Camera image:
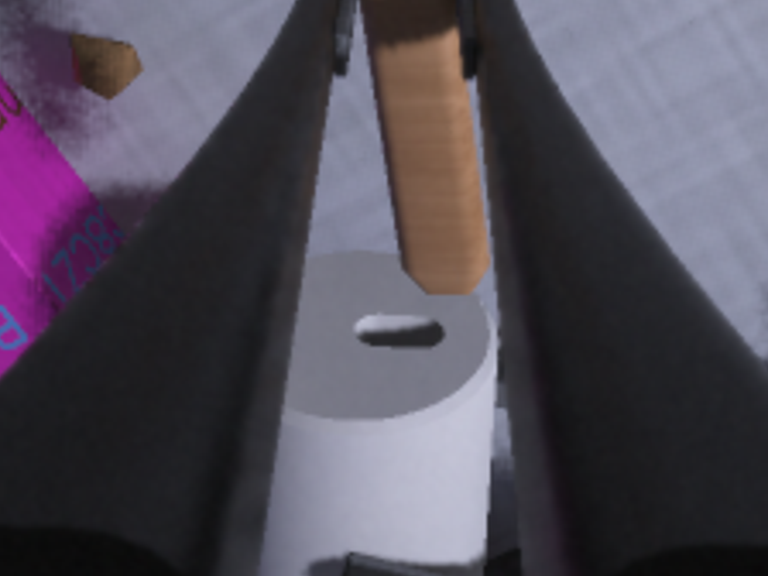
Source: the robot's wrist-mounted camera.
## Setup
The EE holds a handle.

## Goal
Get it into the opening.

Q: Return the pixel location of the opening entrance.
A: x=399, y=331
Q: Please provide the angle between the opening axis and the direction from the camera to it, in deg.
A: 52
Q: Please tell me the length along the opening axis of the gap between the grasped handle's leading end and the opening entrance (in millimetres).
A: 21
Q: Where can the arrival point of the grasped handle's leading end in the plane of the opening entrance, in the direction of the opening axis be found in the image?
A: x=443, y=408
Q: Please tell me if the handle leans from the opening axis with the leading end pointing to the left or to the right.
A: Right
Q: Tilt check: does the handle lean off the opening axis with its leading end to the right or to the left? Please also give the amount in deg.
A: 9° right
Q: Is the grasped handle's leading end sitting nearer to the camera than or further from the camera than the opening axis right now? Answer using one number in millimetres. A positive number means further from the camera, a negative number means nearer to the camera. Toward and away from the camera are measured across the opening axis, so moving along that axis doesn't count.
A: -17
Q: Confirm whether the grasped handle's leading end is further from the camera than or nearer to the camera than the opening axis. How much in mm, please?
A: 17 mm nearer
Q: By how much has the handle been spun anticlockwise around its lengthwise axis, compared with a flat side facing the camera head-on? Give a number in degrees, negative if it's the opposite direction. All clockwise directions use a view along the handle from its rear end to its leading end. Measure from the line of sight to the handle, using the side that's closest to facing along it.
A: -15
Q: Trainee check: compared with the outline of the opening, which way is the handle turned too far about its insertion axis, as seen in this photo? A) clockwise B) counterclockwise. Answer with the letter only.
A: A
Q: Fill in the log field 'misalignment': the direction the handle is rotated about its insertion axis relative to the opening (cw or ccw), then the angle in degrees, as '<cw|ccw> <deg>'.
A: cw 9
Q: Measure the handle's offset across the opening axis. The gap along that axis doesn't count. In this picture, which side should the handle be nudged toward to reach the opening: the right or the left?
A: It should be nudged toward the left.
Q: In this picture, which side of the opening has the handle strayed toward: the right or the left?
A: It has strayed toward the right.
